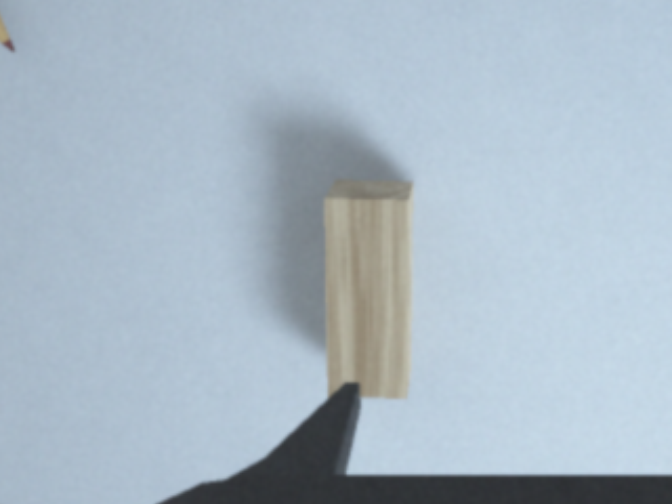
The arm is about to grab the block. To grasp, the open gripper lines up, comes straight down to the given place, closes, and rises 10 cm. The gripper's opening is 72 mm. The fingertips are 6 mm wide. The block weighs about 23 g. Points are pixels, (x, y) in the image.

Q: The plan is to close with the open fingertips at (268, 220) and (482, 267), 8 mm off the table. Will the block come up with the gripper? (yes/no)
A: yes
